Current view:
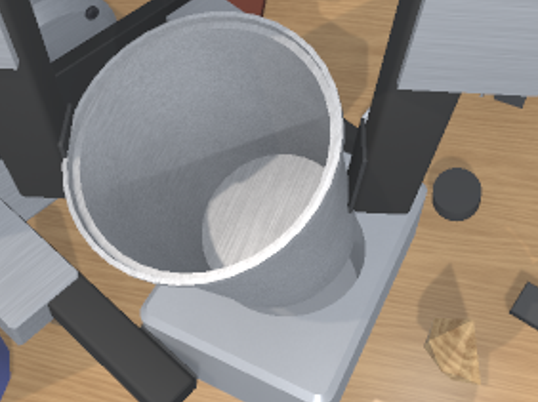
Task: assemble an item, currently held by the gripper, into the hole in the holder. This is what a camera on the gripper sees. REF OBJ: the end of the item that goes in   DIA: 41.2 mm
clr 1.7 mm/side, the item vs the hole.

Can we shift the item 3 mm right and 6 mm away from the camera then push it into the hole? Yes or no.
No. Tilt the item's tail end 15 degrees right and 17 degrees away from the camera, pivoting on its leading end. Then make that move, and push it straight in.
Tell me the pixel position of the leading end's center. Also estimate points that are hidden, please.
[275, 227]
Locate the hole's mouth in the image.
[285, 244]
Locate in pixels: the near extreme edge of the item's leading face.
[280, 307]
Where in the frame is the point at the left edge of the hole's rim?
[206, 242]
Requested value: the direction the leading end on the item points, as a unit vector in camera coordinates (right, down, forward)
[0.25, 0.35, 0.90]
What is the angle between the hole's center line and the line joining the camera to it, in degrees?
32 degrees
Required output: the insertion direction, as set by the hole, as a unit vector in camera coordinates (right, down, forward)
[0.00, 0.61, 0.79]
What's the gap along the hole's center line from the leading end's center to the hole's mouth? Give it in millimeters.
18 mm
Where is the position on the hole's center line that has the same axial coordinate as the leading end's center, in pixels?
[286, 206]
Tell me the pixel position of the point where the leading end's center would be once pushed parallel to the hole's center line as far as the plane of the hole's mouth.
[275, 263]
